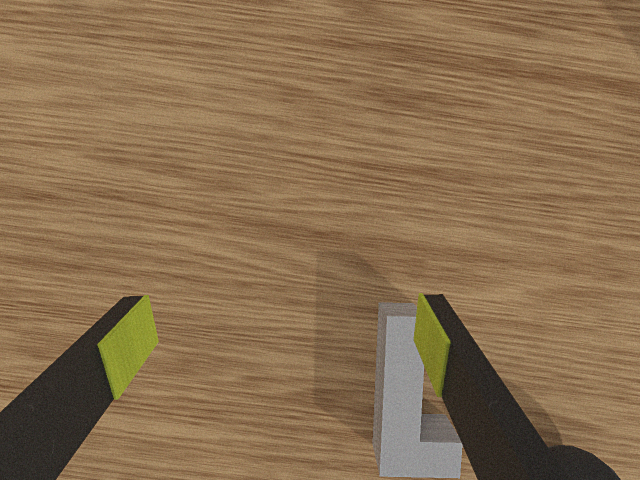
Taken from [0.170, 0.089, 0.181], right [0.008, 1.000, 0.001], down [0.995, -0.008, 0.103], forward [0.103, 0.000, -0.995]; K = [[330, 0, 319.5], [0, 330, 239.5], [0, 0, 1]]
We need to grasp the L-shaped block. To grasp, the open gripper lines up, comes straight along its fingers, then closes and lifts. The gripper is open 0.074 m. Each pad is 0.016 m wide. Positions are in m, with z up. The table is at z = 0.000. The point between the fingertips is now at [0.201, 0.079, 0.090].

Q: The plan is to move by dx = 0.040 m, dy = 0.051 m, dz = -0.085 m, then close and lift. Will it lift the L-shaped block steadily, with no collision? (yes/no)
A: yes

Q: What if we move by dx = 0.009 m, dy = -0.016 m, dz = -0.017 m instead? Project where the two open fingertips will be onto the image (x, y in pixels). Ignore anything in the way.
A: [132, 329] and [351, 327]

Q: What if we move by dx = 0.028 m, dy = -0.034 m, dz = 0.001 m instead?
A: [40, 413] and [295, 411]
